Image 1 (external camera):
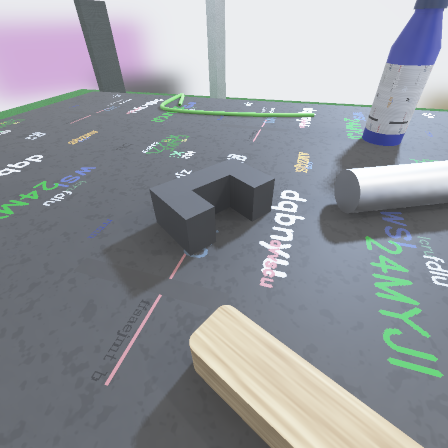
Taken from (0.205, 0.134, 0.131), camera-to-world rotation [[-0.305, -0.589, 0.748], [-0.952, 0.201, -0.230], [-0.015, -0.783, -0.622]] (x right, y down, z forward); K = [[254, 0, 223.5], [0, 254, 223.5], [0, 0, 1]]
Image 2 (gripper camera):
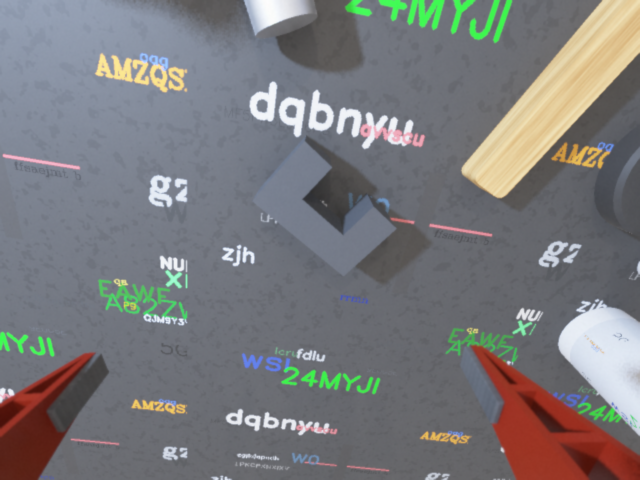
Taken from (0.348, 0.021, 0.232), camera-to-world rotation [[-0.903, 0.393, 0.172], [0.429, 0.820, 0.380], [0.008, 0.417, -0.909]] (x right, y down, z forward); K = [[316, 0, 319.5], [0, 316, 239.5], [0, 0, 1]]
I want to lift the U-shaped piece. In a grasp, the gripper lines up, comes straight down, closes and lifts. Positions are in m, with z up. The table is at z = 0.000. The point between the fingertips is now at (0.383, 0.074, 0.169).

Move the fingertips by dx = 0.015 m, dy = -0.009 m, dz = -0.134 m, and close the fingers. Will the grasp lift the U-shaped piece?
No.
